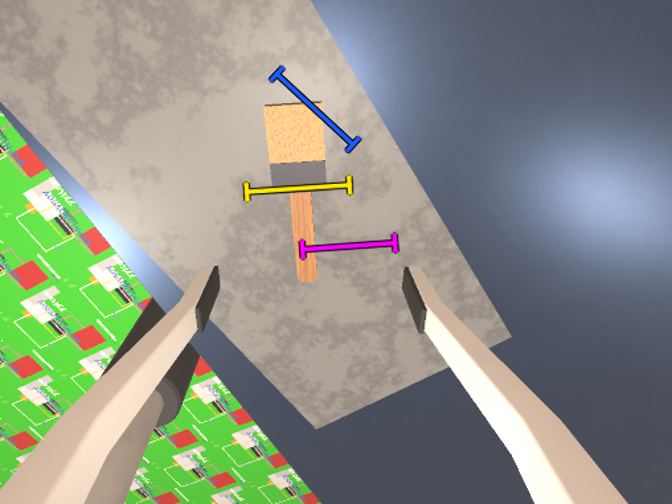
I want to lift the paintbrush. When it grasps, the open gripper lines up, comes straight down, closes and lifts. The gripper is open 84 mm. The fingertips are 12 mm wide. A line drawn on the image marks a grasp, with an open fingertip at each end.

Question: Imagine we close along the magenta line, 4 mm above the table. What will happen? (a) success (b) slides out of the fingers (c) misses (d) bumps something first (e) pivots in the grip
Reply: d
